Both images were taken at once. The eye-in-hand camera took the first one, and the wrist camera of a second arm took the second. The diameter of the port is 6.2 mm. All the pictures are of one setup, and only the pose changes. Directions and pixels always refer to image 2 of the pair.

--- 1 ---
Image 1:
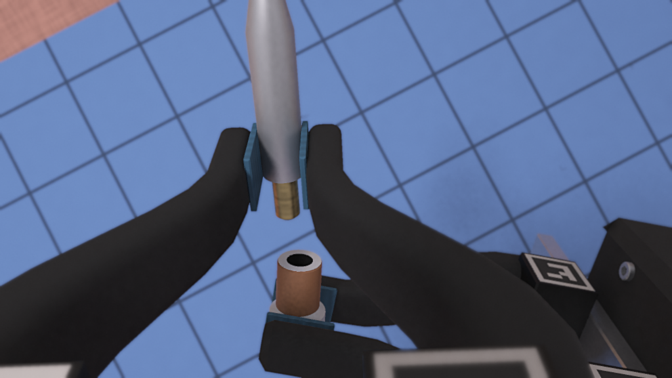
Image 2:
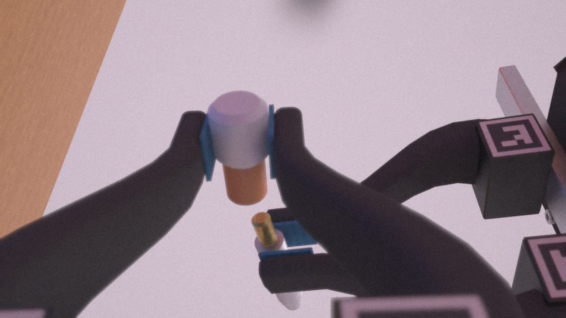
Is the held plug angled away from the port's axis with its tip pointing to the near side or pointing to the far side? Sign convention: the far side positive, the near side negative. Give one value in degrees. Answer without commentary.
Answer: -5
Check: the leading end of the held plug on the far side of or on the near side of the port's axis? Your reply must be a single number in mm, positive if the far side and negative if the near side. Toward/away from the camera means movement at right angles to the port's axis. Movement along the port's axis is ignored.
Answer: 2.6
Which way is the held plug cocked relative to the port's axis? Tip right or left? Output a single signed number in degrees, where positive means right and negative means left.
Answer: -10
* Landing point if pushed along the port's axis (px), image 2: (256, 184)
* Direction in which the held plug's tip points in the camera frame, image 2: [-0.21, -0.70, -0.68]

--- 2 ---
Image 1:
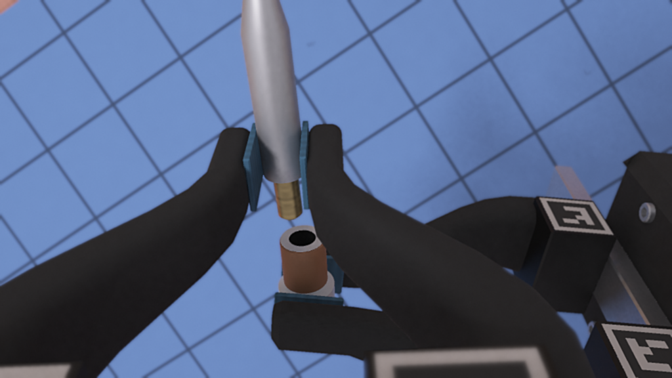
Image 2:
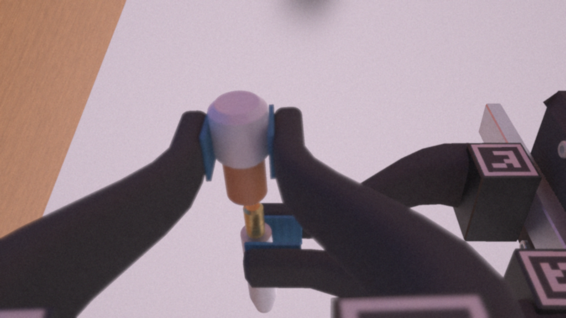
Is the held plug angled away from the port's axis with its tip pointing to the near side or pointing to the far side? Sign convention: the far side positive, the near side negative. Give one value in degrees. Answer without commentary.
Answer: -2
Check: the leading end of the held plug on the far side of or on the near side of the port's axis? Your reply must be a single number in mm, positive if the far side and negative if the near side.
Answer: 1.9
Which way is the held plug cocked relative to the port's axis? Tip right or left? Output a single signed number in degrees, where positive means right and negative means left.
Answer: 0
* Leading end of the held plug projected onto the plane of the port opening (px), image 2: (250, 186)
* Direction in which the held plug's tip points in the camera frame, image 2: [-0.04, -0.76, -0.65]

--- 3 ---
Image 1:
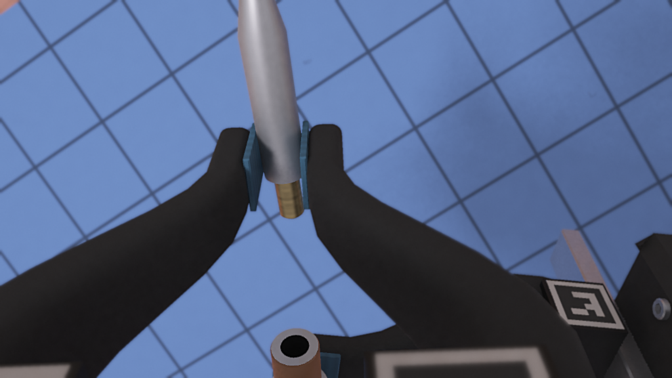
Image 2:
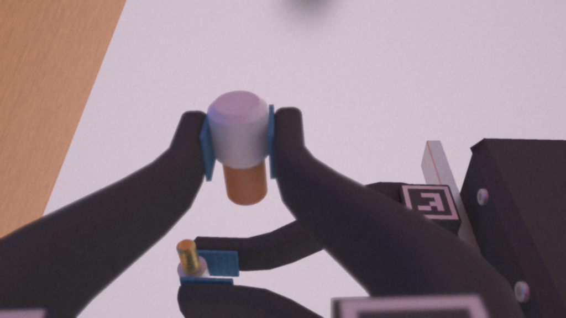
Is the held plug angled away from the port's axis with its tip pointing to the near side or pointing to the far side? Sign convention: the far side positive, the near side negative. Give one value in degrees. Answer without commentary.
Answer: -4
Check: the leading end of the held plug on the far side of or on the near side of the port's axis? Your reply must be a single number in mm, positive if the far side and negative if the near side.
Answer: 5.5
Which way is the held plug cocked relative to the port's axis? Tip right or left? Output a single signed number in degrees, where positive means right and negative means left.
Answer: -1
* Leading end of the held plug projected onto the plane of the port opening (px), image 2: (172, 192)
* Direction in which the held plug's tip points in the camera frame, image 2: [-0.04, -0.74, -0.67]
